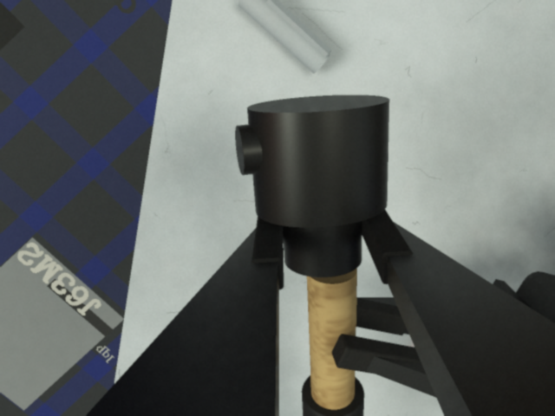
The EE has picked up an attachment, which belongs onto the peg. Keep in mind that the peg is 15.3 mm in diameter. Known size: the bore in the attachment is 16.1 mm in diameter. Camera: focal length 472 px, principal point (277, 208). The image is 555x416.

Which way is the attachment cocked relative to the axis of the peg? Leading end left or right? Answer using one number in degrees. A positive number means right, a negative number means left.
1
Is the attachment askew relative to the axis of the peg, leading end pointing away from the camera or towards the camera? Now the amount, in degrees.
towards, 9°
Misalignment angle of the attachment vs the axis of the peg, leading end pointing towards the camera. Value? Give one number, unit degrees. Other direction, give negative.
9
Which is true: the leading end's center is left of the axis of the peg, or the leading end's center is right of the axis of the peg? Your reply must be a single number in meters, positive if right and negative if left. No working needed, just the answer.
-0.003
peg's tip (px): (331, 268)
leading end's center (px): (322, 260)
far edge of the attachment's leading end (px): (323, 244)
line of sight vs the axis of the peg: 54°
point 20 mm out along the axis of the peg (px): (331, 210)
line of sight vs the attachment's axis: 64°
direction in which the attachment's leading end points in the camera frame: [0.06, 0.94, 0.33]
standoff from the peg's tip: 0.003 m
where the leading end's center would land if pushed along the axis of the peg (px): (323, 268)
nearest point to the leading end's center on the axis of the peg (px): (331, 259)
